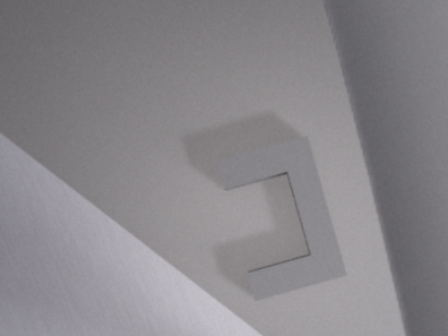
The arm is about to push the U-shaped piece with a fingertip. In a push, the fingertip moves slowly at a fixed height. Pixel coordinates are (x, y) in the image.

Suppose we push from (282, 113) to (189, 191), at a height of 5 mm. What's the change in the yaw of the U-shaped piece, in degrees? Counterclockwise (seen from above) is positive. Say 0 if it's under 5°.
20
